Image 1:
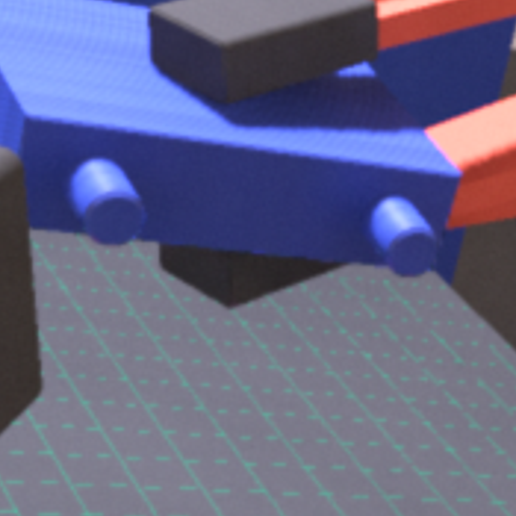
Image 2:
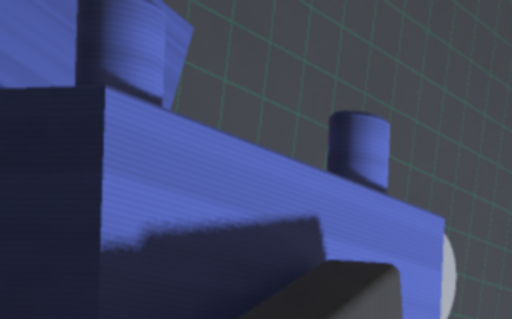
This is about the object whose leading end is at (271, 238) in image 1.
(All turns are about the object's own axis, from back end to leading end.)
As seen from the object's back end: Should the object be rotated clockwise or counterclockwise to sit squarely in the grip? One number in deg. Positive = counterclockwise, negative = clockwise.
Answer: -14.6
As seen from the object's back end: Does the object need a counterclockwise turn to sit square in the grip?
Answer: No
